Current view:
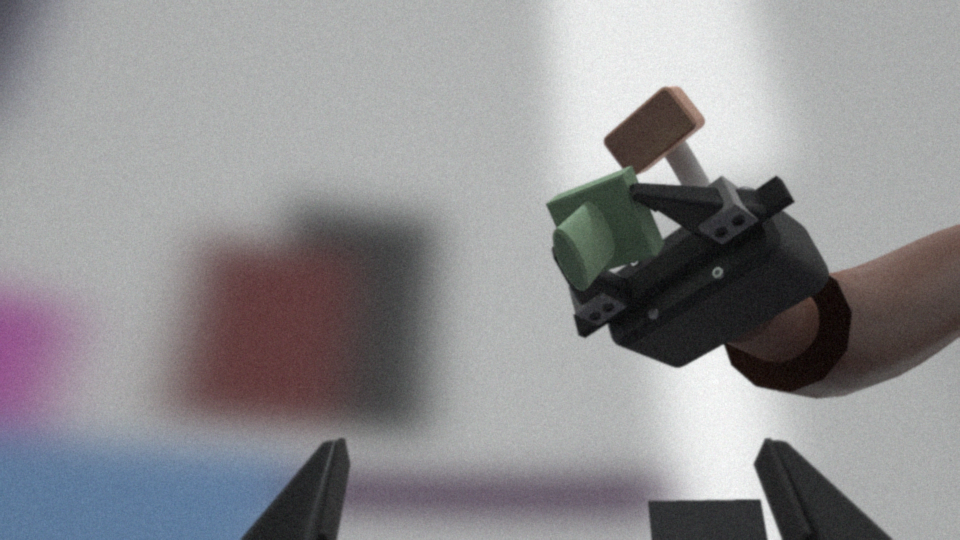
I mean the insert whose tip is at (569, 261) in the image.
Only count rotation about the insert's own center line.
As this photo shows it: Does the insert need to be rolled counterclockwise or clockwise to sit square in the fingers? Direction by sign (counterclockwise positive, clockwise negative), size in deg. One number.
17

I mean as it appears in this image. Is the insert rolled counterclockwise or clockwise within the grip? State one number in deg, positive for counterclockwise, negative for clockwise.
-17

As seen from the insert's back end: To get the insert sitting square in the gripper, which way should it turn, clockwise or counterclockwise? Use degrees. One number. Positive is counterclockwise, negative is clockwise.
-17
